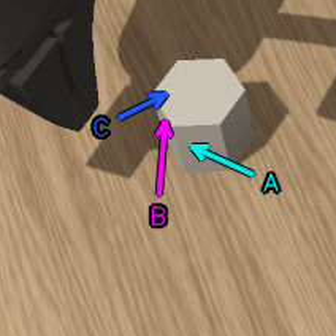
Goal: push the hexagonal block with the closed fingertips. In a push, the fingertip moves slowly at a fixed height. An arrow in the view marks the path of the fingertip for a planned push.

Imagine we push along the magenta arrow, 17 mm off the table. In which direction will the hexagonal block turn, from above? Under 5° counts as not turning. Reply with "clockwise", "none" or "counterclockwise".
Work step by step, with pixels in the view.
The push goes from [159, 194] to [165, 122].
In the view, it goes mostly up.
The center of mass is at [204, 116].
The push's line passes left of the center of mass.
Pushing up, left of the center of mass, turns it clockwise.
Answer: clockwise
